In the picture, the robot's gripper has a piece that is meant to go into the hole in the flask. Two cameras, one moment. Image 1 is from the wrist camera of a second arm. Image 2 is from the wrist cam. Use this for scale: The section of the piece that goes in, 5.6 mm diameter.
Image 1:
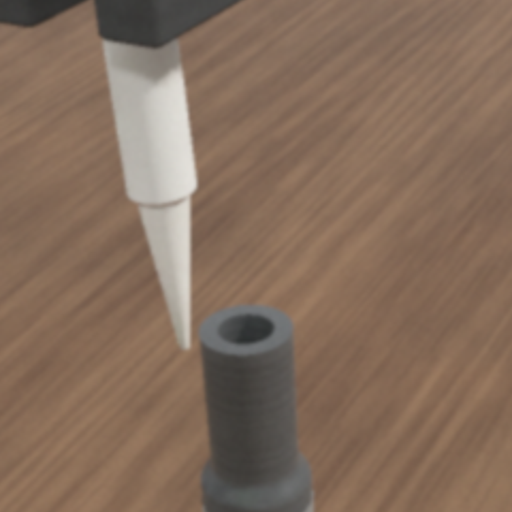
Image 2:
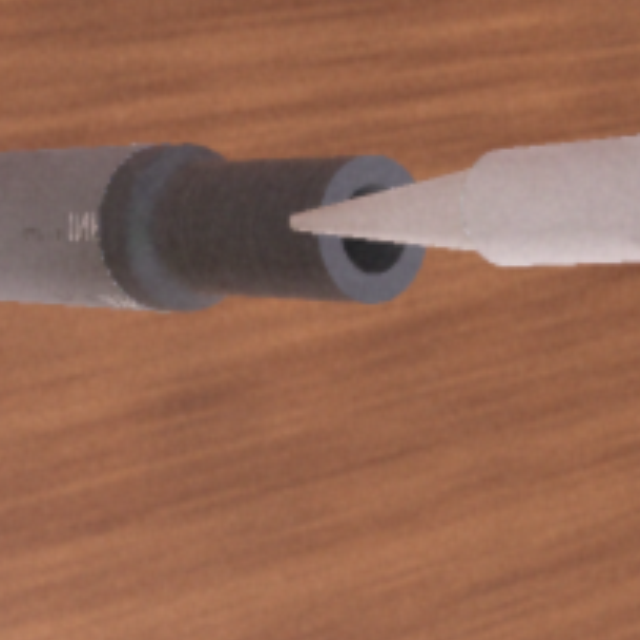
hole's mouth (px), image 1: [245, 329]
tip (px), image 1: [184, 346]
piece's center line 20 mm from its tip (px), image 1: [161, 183]
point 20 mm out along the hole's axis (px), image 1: [235, 174]
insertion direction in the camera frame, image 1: [0.10, 0.80, 0.59]
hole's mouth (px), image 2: [374, 229]
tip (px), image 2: [295, 222]
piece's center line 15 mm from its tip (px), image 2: [451, 211]
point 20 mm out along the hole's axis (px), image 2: [587, 230]
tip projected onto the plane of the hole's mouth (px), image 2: [265, 222]
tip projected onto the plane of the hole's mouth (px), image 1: [187, 370]
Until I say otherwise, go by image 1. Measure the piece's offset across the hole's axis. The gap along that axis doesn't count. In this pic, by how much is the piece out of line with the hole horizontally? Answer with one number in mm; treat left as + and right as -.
+7.2 mm
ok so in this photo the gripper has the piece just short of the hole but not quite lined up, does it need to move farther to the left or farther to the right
farther to the right
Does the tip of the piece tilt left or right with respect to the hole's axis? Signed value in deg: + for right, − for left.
2.2
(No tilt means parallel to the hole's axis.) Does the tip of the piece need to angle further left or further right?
Further left
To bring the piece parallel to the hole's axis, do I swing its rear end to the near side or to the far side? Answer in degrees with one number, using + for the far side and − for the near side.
-1.8
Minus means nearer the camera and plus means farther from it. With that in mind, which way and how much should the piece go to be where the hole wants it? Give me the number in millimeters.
+7.9 mm
